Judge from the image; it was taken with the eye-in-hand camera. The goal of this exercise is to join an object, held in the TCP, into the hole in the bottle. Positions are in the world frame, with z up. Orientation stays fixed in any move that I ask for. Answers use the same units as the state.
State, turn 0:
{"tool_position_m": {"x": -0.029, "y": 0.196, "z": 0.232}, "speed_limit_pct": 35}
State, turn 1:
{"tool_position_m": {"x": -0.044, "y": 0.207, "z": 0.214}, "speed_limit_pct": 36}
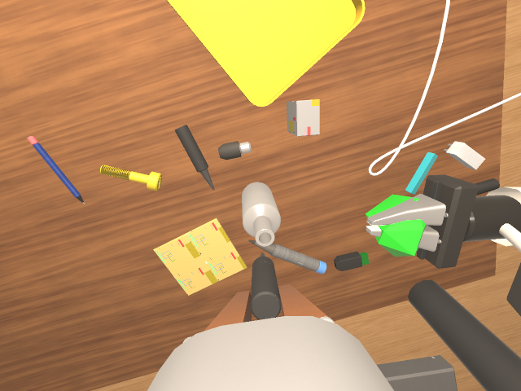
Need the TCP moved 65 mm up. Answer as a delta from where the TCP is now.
{"x": 0.000, "y": 0.000, "z": 0.065}
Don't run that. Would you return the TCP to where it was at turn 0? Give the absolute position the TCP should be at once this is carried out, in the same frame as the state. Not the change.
{"x": -0.029, "y": 0.196, "z": 0.232}
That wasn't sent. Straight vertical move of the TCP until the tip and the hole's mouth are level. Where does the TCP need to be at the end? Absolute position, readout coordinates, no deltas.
{"x": -0.044, "y": 0.207, "z": 0.188}
